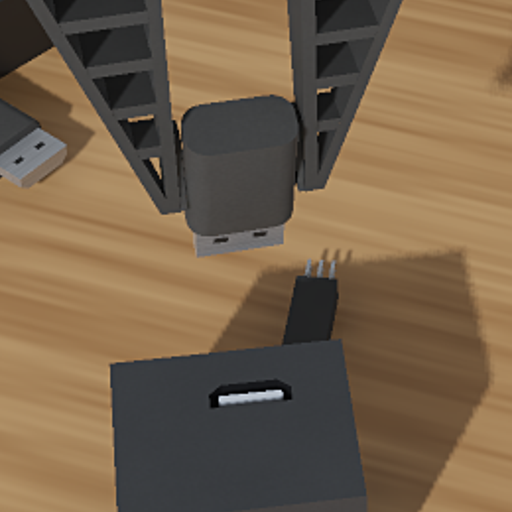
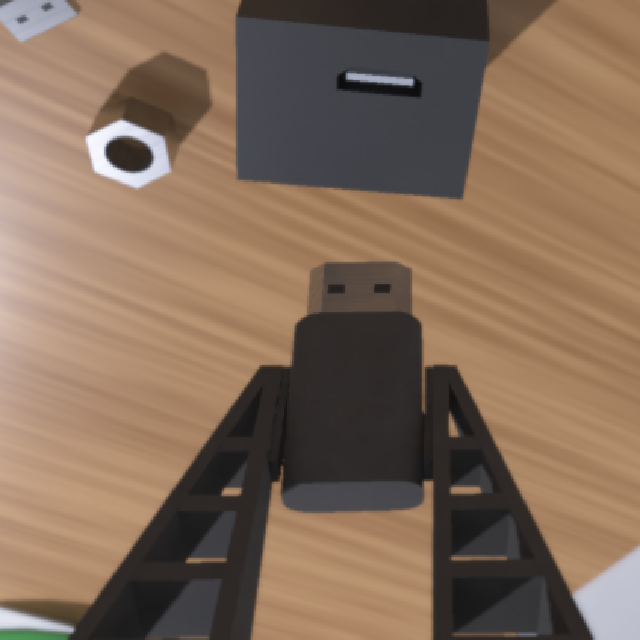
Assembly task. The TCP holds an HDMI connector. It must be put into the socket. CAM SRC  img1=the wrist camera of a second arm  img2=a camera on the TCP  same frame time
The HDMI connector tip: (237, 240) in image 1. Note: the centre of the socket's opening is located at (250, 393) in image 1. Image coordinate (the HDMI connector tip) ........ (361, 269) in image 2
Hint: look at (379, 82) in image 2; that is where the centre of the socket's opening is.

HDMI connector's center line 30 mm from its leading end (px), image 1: (239, 129)
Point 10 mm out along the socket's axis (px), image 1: (247, 356)
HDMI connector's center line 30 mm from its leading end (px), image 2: (353, 487)
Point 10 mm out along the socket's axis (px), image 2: (376, 118)
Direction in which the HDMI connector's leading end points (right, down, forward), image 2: [-0.04, -0.74, 0.67]
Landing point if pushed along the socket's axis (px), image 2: (377, 92)
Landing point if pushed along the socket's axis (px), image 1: (250, 402)

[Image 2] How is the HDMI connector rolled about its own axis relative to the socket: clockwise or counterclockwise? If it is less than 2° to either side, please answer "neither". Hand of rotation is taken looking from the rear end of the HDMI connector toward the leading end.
Counterclockwise

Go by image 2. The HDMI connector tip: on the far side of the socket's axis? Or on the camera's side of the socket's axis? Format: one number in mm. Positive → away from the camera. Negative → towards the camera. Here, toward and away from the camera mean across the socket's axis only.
2.2

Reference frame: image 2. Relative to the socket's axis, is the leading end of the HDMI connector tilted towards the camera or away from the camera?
Towards

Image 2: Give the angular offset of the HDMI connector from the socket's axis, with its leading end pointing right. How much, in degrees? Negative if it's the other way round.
-3

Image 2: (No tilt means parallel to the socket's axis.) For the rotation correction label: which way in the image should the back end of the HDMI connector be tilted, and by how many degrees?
Left, 3°
